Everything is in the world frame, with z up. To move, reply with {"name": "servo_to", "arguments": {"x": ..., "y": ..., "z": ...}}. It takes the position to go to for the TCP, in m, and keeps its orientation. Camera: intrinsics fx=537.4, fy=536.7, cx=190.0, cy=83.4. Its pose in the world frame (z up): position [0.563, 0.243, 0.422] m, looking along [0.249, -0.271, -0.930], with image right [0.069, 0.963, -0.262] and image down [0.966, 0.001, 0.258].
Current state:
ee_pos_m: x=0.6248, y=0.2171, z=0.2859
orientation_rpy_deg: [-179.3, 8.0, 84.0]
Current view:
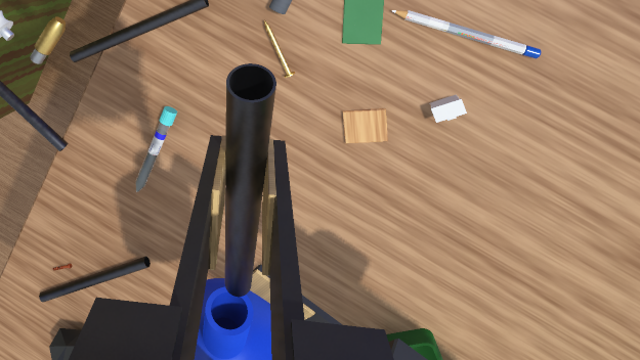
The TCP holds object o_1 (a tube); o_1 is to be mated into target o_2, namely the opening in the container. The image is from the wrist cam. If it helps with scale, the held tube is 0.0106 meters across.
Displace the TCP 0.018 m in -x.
{"name": "servo_to", "arguments": {"x": 0.6068, "y": 0.2171, "z": 0.2859}}

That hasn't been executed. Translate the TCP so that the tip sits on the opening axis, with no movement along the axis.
{"name": "servo_to", "arguments": {"x": 0.6280, "y": 0.2155, "z": 0.2919}}
